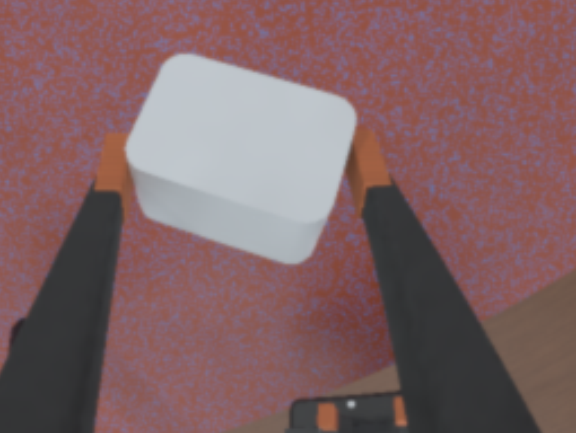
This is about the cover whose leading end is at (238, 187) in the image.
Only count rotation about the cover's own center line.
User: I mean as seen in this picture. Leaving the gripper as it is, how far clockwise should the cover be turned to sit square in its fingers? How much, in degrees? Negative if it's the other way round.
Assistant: -20.2
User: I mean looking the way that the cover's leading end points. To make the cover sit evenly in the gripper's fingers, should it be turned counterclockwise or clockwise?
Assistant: Counterclockwise
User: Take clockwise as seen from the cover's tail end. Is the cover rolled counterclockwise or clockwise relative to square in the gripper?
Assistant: Clockwise
